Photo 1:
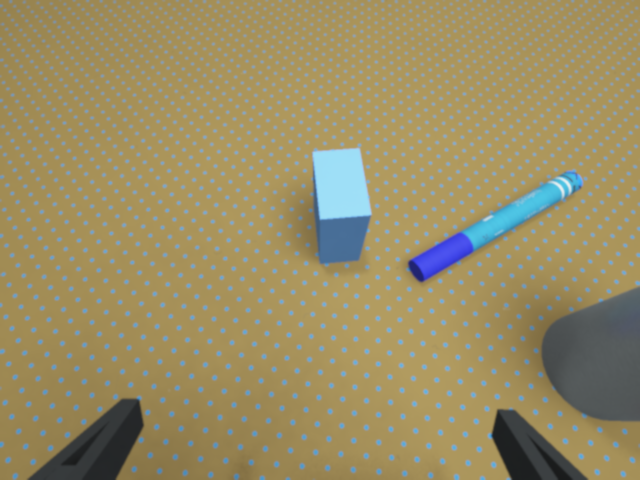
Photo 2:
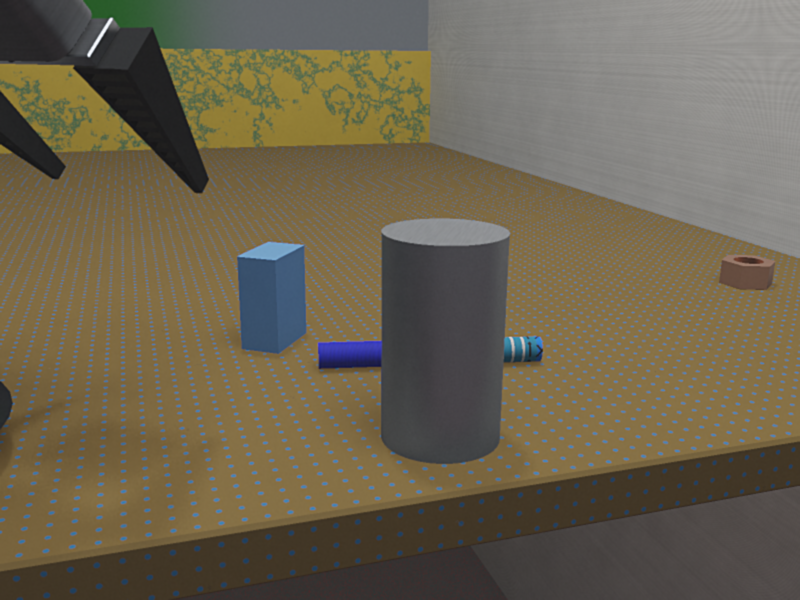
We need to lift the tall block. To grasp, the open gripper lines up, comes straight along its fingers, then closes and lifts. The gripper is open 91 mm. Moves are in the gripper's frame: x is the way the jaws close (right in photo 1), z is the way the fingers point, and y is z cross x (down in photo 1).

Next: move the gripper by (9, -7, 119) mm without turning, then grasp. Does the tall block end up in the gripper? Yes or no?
No
